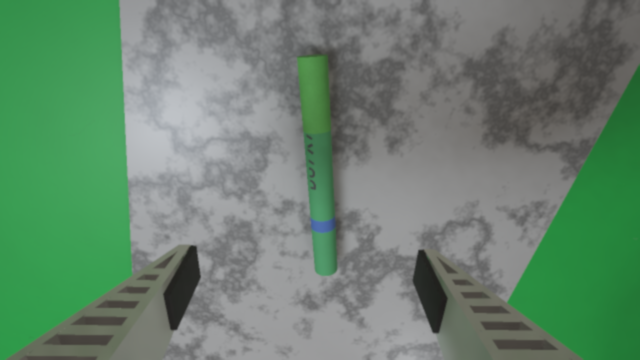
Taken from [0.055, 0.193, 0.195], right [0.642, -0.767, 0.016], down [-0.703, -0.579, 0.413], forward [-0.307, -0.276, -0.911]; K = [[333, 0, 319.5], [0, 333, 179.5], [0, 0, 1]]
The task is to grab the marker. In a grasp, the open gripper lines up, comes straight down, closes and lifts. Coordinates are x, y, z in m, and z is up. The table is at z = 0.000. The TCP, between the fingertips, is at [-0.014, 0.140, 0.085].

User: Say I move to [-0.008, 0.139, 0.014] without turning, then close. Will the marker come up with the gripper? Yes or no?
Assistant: No
